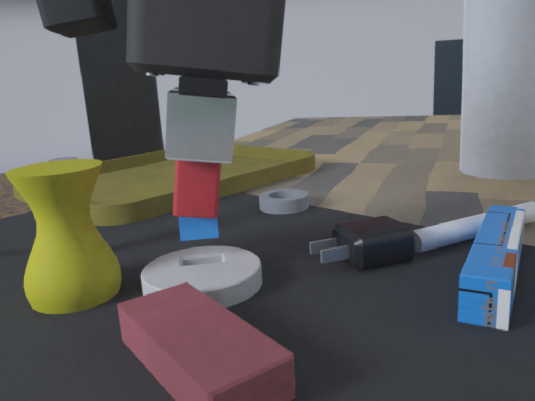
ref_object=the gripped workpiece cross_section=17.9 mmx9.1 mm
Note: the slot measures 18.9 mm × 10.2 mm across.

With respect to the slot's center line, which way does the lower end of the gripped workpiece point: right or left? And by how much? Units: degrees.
0.0°

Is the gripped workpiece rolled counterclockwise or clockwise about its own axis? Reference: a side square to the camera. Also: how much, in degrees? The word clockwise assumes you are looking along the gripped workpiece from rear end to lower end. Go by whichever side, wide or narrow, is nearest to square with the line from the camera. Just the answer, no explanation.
2.0° clockwise
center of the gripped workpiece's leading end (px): [199, 236]
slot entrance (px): [201, 259]
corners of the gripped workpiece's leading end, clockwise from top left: [181, 235], [218, 231], [219, 237], [180, 241]
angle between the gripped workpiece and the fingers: 8.5°
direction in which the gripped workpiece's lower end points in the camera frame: [0.06, 0.97, 0.25]
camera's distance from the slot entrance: 24.6 cm

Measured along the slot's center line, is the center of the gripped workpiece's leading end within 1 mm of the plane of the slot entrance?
no
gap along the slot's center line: 12 mm
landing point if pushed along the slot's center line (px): [202, 259]
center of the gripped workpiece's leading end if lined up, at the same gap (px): [199, 236]
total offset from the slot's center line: 0 mm
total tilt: 0.1°
